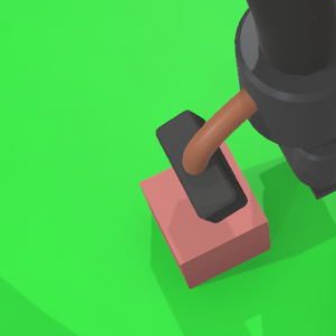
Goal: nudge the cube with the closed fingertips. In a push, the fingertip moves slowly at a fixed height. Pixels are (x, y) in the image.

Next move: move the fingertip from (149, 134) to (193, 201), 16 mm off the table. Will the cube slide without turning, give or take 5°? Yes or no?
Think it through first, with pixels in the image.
In the image, it goes mostly down.
The center of mass is at (207, 216). Projected to the push's height, it's at (208, 223).
The push's line passes through the center of mass.
Pushing down, through the center of mass, slides it with almost no turn.
Answer: Yes
